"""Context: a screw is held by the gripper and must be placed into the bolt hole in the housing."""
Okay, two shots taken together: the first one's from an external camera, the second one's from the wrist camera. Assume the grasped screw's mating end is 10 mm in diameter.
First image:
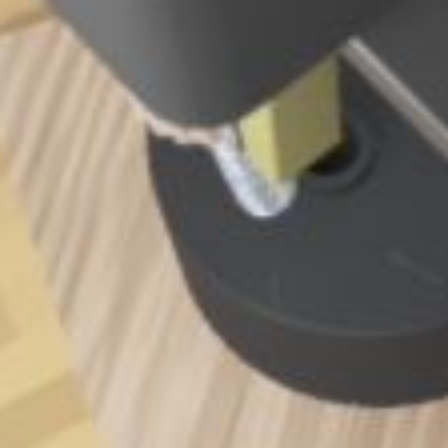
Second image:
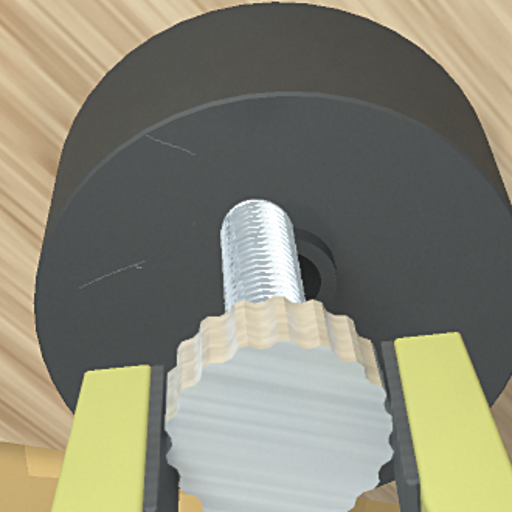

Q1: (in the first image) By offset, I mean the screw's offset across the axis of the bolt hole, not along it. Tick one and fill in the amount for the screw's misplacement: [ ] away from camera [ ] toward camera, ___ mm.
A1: Toward camera, 9.3 mm
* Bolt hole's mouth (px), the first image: (327, 147)
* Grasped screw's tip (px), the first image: (267, 188)
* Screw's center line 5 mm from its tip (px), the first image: (260, 175)
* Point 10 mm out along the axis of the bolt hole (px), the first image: (322, 118)
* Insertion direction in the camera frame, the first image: [-0.02, 0.43, 0.90]
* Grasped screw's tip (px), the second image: (256, 230)
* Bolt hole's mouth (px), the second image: (285, 283)
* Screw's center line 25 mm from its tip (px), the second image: (266, 319)
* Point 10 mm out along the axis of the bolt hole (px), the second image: (288, 321)
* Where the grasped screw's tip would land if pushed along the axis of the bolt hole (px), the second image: (254, 202)
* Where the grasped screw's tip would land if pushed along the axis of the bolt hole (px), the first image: (272, 209)
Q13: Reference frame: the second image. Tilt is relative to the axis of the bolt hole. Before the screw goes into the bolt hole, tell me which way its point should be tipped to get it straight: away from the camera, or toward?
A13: Toward
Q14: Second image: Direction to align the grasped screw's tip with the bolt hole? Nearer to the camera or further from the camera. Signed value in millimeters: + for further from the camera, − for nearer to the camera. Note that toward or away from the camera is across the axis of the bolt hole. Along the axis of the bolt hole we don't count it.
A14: 13.9
